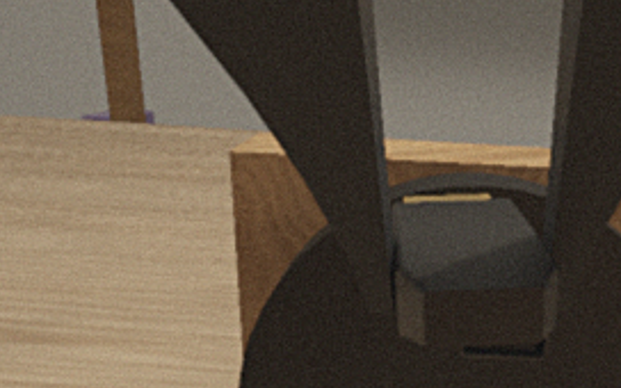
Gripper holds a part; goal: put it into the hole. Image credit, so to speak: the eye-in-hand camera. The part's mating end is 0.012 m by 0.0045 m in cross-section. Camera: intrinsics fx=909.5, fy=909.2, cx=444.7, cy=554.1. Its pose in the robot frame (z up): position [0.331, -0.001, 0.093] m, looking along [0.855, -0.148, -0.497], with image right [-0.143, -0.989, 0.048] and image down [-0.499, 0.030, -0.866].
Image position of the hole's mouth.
(504, 340)
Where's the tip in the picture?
(446, 212)
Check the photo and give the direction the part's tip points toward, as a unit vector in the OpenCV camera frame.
[-0.06, -0.51, 0.86]
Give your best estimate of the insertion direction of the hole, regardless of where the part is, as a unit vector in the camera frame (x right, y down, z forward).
[-0.01, -0.50, 0.87]
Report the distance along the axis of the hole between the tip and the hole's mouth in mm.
1.8 mm
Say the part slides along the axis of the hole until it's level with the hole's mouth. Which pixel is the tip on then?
(446, 210)
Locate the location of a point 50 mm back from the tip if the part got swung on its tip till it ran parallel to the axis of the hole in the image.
(455, 305)
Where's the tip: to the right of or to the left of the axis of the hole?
left
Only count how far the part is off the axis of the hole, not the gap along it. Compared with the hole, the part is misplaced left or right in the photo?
Left
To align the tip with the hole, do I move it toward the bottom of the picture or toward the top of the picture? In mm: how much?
down, 18.7 mm
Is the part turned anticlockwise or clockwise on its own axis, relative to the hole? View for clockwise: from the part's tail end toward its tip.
anticlockwise
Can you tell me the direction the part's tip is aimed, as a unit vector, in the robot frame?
[1.00, -0.08, 0.01]
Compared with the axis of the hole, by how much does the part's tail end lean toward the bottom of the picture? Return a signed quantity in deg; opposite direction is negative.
0
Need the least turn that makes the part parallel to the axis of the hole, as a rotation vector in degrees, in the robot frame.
[0, 0, -3]
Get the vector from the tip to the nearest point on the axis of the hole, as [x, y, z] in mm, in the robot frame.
[-1.3, -9.7, -18.3]
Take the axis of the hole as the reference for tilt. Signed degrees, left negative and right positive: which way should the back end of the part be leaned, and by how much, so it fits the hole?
-3°
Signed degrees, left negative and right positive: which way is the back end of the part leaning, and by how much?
+3°
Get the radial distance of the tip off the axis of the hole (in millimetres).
20.7 mm
